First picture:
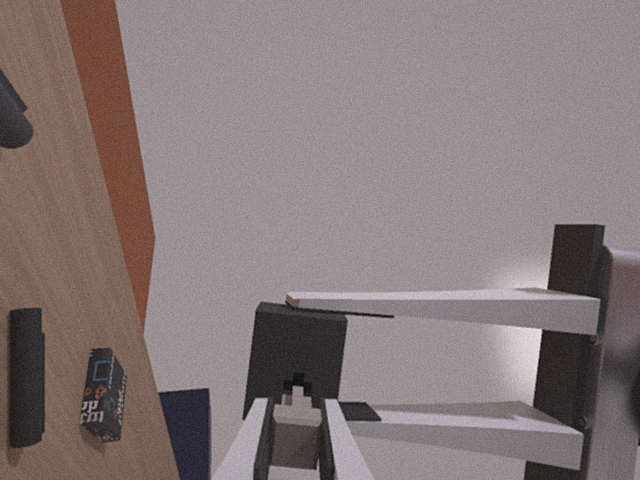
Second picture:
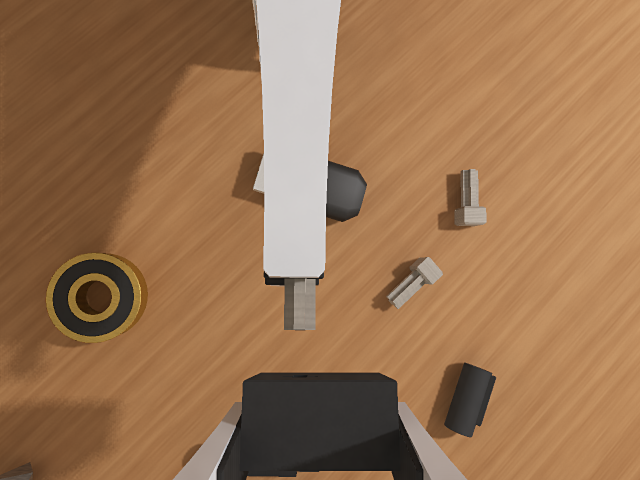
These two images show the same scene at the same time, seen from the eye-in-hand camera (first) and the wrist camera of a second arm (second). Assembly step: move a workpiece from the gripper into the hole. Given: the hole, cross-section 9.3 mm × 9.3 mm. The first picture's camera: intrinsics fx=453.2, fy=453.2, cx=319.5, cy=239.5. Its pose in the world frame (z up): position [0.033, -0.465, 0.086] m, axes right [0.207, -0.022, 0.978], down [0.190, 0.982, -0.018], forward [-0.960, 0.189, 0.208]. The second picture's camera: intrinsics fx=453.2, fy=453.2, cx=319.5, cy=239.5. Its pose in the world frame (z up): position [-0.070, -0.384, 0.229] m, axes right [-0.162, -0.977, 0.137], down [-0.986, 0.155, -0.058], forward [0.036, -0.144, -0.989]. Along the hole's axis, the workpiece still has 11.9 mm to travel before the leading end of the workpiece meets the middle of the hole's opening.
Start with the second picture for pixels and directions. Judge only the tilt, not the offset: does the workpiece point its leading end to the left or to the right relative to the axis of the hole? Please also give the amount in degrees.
0.0 degrees

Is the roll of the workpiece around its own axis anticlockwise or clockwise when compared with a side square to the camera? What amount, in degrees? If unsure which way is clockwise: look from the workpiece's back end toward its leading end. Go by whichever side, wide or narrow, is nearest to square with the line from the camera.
2.5 degrees clockwise

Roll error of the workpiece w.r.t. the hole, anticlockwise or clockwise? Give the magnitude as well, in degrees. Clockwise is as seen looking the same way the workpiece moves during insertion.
0.0 degrees

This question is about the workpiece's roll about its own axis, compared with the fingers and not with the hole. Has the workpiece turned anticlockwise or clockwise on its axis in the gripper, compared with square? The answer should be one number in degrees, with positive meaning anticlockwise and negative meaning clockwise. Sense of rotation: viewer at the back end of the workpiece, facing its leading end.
-5.2
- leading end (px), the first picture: (296, 400)
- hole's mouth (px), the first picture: (297, 386)
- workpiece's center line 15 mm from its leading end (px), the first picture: (295, 421)
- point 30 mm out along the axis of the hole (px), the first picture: (296, 425)
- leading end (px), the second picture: (299, 330)
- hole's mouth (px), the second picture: (299, 376)
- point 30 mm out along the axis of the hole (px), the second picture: (301, 263)
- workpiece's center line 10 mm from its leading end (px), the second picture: (300, 292)
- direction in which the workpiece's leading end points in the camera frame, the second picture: [0.00, 0.97, -0.23]
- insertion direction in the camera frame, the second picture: [0.00, 0.97, -0.23]
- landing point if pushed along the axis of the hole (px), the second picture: (299, 376)
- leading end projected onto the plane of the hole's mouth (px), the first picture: (296, 387)

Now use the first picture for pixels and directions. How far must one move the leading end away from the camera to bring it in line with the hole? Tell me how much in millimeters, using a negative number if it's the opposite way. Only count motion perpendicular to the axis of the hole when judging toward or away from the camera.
-0.1
